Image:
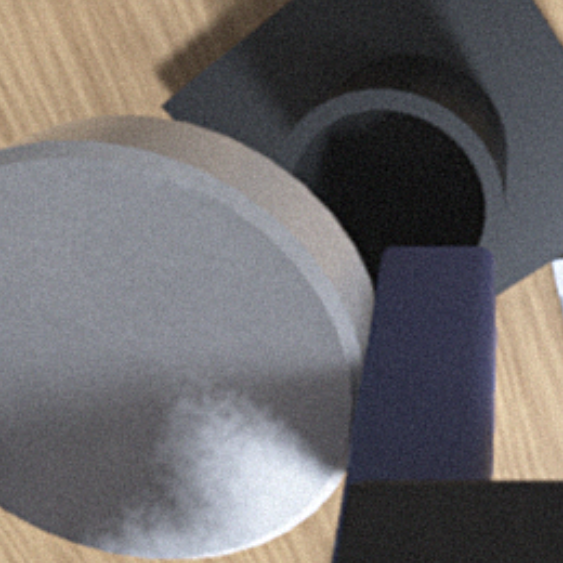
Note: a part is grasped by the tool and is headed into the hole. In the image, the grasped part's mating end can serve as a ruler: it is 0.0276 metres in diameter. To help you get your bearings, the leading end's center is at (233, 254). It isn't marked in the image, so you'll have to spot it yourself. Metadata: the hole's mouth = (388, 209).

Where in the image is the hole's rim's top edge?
(380, 109)
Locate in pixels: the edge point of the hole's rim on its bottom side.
(394, 298)
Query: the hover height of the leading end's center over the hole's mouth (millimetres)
26 mm
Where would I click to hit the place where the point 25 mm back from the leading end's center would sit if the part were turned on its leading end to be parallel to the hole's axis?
(138, 364)
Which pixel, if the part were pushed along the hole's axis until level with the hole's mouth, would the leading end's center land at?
(293, 185)
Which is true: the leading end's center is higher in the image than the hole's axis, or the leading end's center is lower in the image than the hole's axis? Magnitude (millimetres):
Higher, 3 mm
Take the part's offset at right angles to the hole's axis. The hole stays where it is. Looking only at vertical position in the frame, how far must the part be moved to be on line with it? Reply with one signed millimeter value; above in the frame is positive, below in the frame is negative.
-3 mm
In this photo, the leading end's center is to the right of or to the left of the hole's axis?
Left
